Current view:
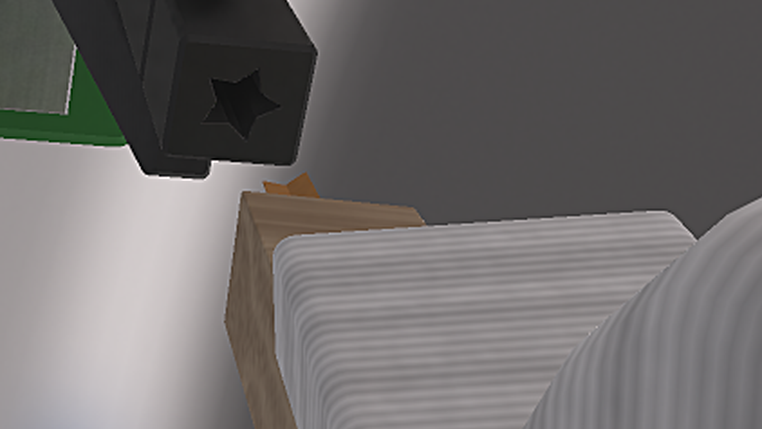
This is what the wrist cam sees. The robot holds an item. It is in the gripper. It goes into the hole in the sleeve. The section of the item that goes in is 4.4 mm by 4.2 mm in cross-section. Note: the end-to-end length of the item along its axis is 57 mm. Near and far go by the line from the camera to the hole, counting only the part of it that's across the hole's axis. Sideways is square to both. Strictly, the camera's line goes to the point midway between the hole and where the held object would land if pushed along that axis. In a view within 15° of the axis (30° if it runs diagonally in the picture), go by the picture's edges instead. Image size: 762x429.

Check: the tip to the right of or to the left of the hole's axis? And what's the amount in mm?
0.3 mm right
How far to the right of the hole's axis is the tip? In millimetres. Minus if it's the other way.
0.3
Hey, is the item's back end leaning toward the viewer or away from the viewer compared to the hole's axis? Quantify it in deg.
9.7 degrees toward
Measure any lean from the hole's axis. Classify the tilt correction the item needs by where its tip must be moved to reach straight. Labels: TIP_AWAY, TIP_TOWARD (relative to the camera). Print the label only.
TIP_TOWARD
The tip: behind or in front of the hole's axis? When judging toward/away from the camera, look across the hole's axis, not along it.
behind
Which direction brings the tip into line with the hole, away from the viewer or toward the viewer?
toward
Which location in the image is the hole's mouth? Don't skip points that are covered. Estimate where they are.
[239, 104]
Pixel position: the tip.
[288, 202]
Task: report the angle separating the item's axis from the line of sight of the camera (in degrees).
23.3
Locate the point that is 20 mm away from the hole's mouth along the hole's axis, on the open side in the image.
[310, 263]
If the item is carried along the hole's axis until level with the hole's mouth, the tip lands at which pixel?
[250, 117]
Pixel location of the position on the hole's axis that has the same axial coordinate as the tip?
[276, 187]
